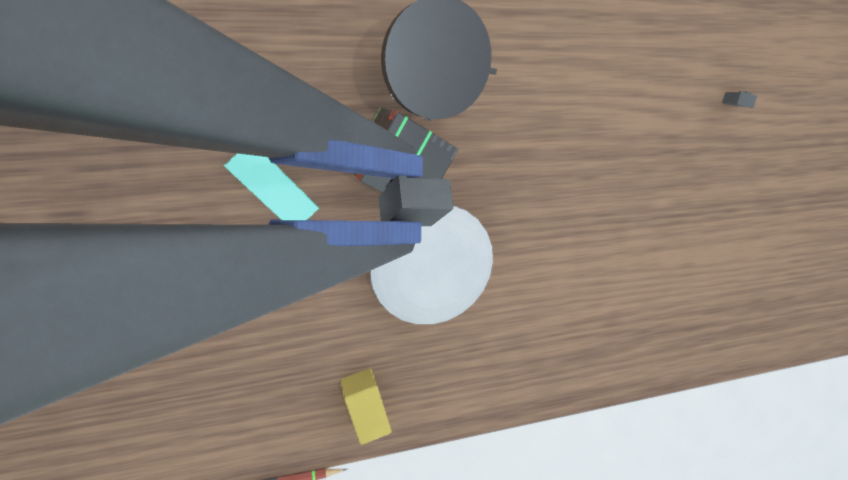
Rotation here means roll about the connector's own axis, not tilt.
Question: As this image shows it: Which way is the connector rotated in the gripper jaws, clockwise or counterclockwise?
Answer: Counterclockwise
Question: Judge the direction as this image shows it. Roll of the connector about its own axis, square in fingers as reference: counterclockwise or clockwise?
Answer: Counterclockwise
